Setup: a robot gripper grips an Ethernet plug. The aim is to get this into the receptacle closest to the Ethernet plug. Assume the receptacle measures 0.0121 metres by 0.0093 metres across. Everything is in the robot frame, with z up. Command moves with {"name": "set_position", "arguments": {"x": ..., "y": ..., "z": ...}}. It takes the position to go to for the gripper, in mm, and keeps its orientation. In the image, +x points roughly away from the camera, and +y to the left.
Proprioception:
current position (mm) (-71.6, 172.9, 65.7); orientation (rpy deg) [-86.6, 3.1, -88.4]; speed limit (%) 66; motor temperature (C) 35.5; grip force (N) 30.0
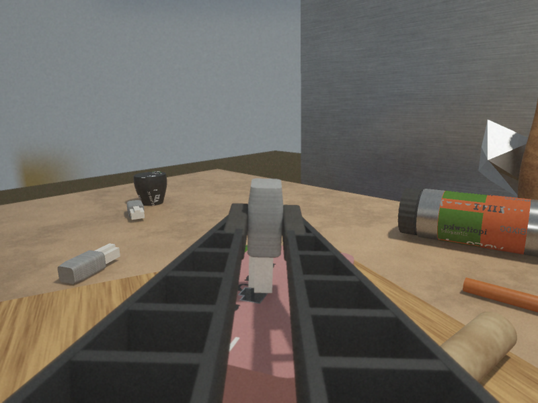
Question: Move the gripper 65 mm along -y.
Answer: {"name": "set_position", "arguments": {"x": -71.6, "y": 107.9, "z": 65.7}}
